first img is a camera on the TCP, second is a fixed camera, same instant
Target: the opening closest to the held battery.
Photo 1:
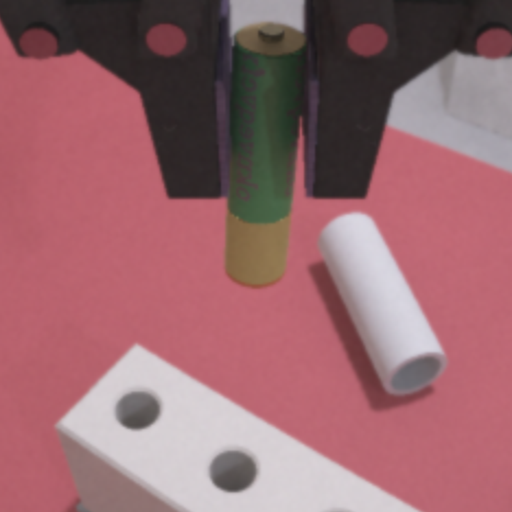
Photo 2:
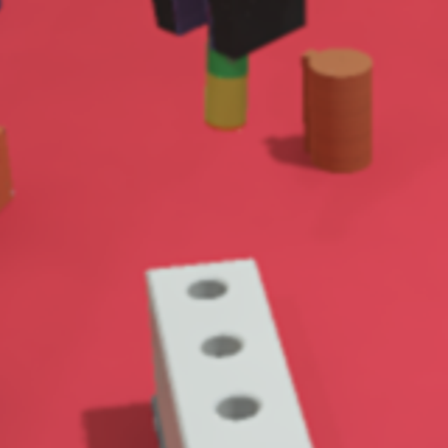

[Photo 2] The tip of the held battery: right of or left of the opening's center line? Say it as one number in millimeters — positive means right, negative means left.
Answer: +4.1
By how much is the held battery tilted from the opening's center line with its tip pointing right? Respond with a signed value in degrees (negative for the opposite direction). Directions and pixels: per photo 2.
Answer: -5
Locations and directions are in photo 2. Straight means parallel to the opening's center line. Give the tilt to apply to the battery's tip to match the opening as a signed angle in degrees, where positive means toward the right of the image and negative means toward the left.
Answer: +5°
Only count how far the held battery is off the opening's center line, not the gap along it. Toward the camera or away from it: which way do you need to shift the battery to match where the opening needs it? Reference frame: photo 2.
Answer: Away
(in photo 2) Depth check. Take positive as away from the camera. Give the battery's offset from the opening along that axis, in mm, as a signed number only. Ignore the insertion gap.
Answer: -2.0
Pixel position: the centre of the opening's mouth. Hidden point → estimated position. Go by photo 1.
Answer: (232, 469)
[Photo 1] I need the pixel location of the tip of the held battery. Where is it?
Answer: (254, 268)
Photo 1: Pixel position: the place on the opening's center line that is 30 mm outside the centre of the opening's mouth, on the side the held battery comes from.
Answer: (231, 399)
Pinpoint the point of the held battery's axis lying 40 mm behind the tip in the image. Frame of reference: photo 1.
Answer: (269, 62)
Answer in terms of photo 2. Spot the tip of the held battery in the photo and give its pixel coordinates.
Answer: (225, 122)
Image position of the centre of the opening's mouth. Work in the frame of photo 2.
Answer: (221, 344)
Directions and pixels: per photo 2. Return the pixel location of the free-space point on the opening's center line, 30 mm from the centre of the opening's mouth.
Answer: (215, 249)
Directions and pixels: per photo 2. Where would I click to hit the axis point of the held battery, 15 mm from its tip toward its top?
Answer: (227, 67)
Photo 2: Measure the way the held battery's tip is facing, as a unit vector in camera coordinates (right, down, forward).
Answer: [-0.11, 0.84, 0.53]
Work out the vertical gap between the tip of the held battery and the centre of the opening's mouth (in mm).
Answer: 67.9 mm
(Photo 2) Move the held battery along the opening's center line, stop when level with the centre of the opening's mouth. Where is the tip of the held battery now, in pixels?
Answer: (236, 347)
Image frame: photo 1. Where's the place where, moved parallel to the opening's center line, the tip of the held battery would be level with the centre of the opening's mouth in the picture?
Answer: (251, 463)
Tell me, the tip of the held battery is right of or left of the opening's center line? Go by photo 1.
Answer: Right
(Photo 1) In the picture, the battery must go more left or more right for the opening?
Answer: More left
